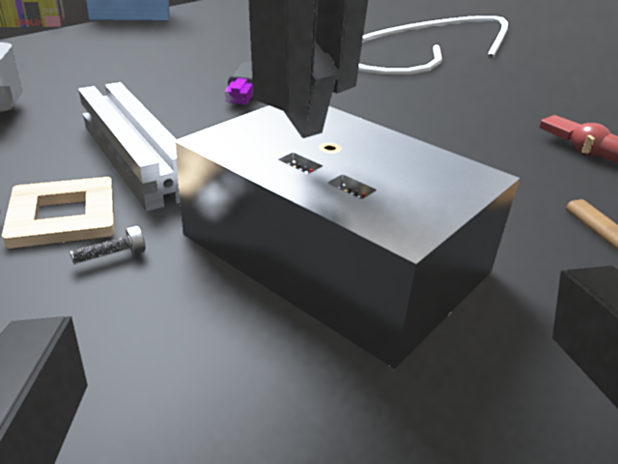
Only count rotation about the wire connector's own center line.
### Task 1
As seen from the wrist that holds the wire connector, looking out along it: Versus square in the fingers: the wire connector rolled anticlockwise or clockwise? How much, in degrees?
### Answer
clockwise, 16°
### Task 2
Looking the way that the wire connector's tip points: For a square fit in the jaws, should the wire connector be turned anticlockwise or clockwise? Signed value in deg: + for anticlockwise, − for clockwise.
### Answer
16
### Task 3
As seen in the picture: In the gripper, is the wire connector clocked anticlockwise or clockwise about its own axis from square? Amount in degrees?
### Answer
clockwise, 16°
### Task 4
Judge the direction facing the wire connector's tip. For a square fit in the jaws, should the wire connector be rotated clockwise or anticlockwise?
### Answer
clockwise
